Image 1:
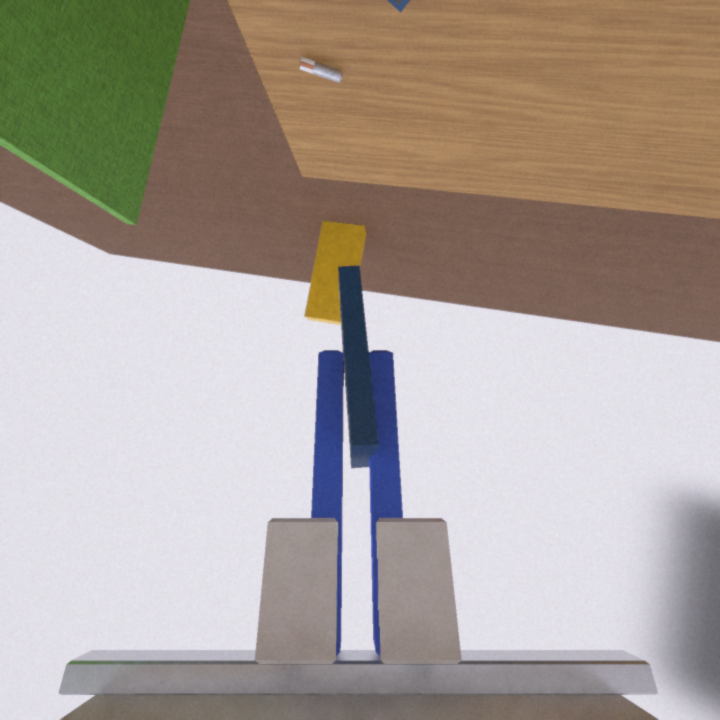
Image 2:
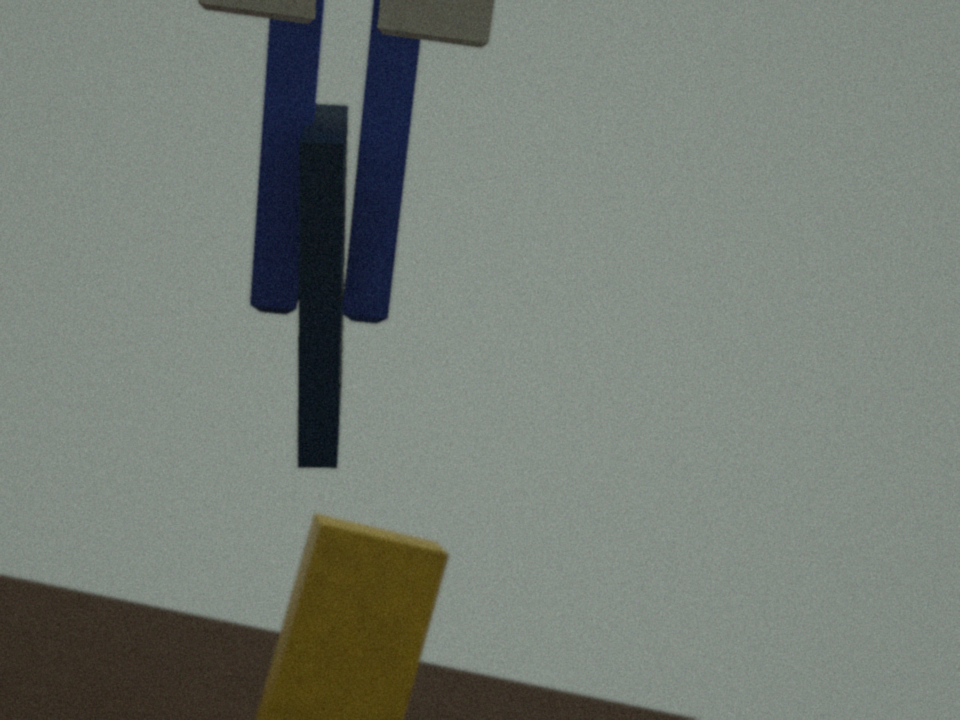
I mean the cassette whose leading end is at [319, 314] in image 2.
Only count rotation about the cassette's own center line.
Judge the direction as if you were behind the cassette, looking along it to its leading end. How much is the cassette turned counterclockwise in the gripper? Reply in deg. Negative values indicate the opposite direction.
-4
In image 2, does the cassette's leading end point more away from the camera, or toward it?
toward
